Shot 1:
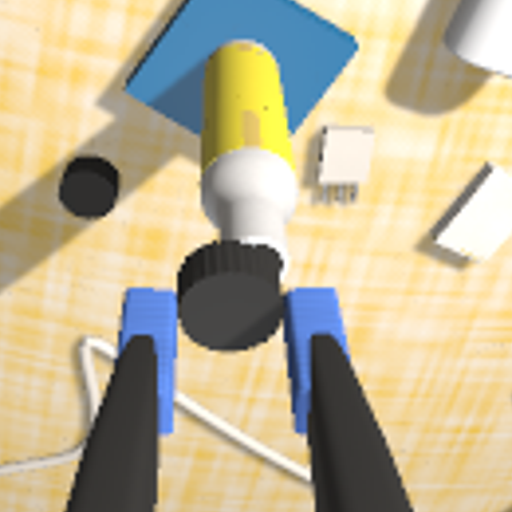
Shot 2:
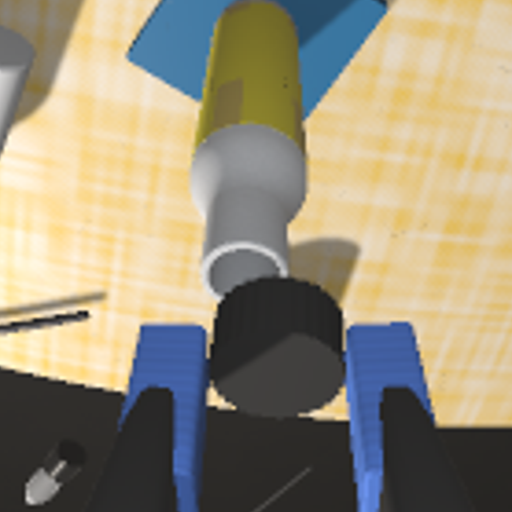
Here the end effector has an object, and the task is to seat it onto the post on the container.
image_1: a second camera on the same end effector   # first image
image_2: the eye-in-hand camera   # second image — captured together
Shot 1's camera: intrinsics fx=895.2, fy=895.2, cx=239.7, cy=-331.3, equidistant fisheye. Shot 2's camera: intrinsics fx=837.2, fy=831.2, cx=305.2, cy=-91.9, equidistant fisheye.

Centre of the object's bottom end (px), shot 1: (227, 279)
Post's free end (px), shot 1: (254, 265)
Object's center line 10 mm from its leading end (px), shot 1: (230, 308)
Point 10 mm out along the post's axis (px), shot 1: (256, 293)
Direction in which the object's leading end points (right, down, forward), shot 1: [-0.06, 0.09, 0.99]
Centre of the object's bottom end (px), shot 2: (279, 321)
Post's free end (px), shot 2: (244, 277)
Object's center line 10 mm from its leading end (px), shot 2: (277, 367)
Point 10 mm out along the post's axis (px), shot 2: (243, 317)
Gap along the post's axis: 8.4 mm
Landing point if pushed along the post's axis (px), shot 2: (278, 288)
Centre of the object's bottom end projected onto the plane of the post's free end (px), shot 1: (227, 256)

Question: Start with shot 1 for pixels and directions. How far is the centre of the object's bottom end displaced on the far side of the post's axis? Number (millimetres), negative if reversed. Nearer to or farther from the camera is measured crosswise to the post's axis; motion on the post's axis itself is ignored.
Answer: -2.5

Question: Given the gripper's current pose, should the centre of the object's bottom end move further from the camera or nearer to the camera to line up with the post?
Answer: Further

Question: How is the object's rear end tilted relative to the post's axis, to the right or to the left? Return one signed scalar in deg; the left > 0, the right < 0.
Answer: -2

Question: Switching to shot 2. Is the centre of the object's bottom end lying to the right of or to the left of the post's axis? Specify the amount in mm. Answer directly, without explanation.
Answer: 5.4 mm right

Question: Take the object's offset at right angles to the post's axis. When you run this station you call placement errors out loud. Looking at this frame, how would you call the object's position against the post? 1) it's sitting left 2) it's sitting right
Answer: 2
